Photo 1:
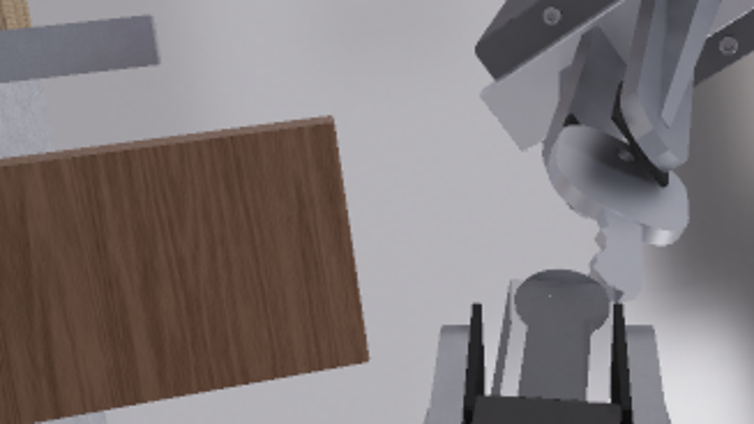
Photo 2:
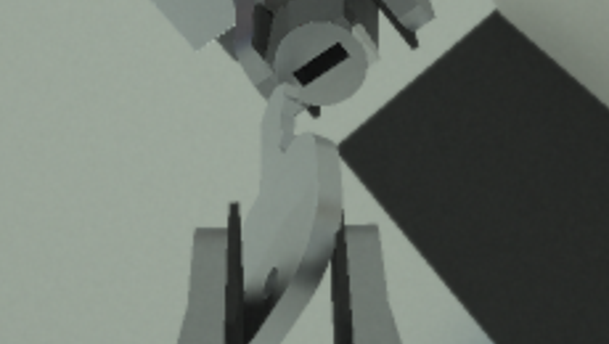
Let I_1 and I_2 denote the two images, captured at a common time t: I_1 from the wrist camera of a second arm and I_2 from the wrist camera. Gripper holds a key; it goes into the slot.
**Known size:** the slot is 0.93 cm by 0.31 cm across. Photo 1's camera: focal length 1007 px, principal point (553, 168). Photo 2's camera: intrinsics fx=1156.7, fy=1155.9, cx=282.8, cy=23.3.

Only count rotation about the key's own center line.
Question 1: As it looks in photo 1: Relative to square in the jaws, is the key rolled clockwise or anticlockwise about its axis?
Anticlockwise
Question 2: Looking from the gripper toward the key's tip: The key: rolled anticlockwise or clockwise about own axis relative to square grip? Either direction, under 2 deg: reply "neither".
Clockwise
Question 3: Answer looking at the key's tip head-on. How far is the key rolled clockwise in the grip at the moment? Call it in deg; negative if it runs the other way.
-27
